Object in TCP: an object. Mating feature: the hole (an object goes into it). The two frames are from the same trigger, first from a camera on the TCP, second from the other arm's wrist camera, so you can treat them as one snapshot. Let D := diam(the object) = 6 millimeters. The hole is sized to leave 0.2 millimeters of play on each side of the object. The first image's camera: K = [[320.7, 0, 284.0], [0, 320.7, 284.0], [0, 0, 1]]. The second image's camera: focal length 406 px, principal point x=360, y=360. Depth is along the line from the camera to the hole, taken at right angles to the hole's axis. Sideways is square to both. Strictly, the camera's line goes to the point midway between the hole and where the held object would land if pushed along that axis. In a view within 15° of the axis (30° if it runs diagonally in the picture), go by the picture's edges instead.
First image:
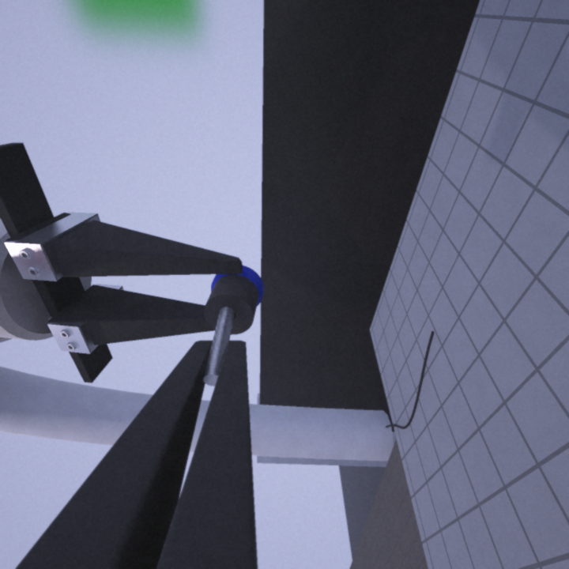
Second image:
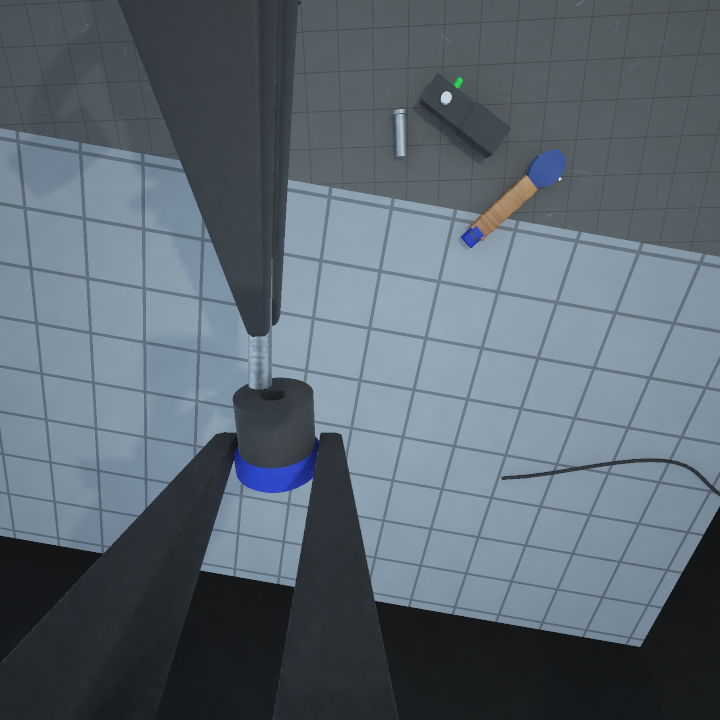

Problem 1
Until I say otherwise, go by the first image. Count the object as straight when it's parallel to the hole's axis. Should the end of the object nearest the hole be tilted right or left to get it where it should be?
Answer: right
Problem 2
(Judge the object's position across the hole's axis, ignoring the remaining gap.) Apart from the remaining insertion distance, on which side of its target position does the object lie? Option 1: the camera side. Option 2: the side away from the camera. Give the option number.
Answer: 1
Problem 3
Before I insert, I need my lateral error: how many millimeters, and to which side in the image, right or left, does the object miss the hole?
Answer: 1.0 mm, left
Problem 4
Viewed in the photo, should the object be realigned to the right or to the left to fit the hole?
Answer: Right
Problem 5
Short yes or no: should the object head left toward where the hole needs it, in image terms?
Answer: No
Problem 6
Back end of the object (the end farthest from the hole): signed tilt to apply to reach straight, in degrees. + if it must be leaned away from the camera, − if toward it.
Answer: -2.1°
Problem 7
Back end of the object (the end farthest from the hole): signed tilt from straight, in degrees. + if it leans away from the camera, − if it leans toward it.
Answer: 2.1°
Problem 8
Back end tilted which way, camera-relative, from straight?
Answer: Away from the camera.
